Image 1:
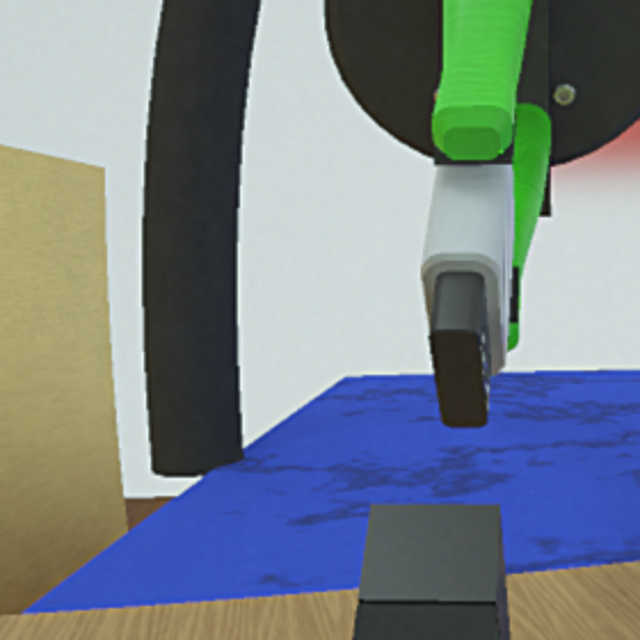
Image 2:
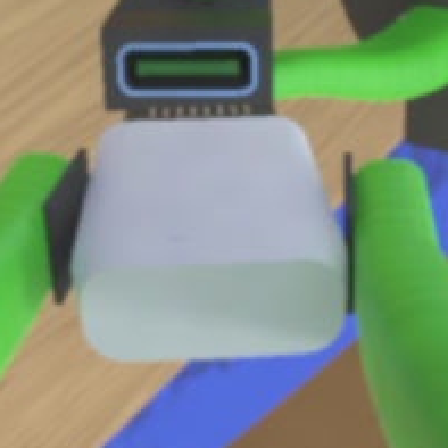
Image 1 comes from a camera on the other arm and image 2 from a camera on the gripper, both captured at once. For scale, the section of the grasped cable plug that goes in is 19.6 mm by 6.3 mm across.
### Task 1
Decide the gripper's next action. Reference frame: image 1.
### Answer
Swing the grasped cable plug's tail end 5 degrees further from the camera, pivoting on its leading end. Move the grasped cable plug 0.5 mm to the right and 3.6 mm further from the camera. Then push it straight in.

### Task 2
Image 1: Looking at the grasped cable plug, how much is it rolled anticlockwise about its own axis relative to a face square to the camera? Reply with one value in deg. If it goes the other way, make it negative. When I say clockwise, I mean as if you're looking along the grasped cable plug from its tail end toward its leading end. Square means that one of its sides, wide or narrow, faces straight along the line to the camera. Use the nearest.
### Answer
-8
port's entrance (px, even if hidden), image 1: (446, 575)
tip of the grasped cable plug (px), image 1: (459, 383)
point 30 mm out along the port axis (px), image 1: (463, 383)
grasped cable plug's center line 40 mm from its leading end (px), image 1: (479, 184)
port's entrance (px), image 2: (187, 69)
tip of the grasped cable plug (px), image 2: (200, 129)
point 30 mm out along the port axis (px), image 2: (169, 138)
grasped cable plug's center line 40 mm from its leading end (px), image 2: (210, 277)
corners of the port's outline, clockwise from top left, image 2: (121, 48), (252, 47), (253, 90), (123, 91)
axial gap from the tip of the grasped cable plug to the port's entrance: 26.5 mm
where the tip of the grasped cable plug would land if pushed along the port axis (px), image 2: (210, 69)
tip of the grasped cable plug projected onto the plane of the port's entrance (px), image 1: (443, 557)

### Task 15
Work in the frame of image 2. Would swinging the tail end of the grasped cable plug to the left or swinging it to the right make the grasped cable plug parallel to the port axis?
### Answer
left

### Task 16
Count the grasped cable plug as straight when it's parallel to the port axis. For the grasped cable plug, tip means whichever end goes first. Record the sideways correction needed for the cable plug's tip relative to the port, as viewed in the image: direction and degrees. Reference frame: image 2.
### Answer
Right, 4°

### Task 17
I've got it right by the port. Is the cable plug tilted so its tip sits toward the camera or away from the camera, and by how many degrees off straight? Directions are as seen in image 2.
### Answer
Tip away from the camera, 2°
